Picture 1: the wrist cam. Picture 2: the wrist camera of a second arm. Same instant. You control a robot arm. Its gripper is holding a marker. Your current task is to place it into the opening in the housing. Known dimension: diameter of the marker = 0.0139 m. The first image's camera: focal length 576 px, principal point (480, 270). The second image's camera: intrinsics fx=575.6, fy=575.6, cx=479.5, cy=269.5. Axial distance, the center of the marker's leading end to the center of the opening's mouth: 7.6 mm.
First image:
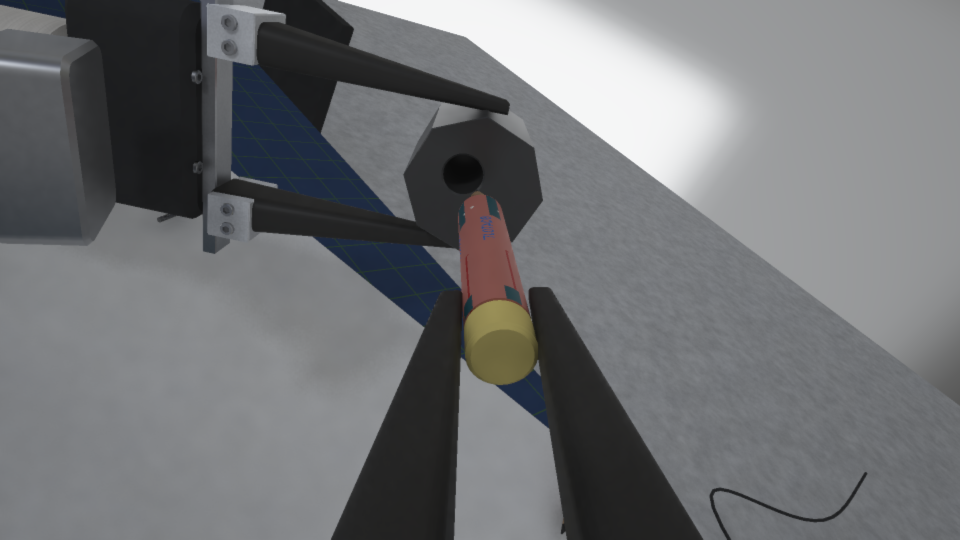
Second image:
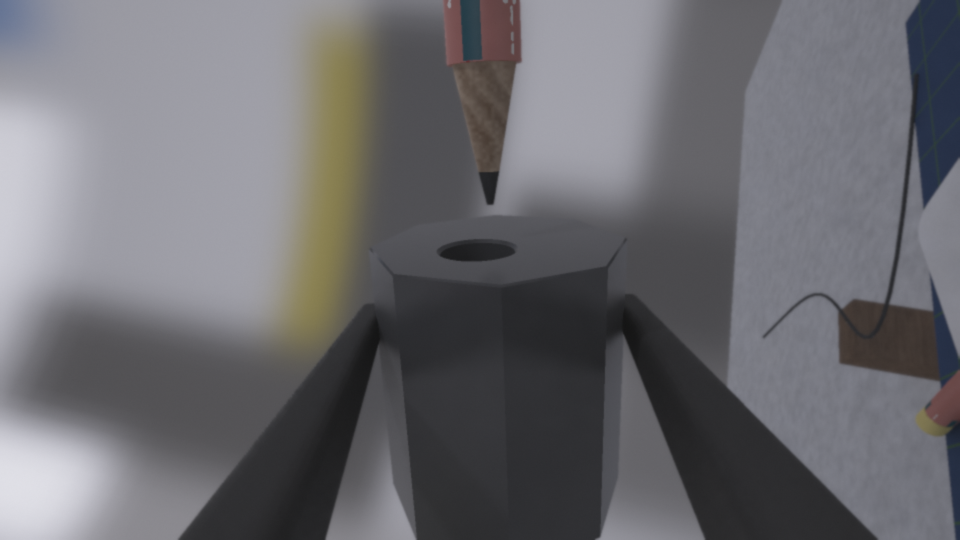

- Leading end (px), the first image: (476, 191)
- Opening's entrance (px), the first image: (463, 175)
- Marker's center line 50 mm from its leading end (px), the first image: (485, 245)
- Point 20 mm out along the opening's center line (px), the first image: (461, 191)
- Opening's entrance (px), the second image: (477, 249)
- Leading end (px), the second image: (490, 204)
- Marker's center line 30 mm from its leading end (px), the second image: (483, 41)
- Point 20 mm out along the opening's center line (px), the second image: (472, 143)
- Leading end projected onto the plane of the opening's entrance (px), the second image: (491, 241)
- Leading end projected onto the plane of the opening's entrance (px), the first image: (476, 185)

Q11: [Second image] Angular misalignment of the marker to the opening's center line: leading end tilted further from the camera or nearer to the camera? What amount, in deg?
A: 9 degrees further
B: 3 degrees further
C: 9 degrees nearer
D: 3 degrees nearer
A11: D

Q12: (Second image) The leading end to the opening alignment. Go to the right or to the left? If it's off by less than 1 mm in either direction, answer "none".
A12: Left

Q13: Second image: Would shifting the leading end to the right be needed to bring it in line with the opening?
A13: No

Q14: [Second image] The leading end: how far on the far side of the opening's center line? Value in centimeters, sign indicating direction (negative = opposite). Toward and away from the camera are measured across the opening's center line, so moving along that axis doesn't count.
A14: 0.54

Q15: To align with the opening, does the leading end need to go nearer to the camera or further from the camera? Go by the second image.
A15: Nearer

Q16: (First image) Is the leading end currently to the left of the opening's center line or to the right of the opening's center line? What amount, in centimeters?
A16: Right, 0.49 cm

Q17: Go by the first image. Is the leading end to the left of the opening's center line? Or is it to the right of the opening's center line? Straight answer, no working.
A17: Right

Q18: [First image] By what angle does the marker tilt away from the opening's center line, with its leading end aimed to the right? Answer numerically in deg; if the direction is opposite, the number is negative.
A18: -3

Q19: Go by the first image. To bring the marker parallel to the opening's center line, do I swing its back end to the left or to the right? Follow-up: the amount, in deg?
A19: Left, 3 degrees
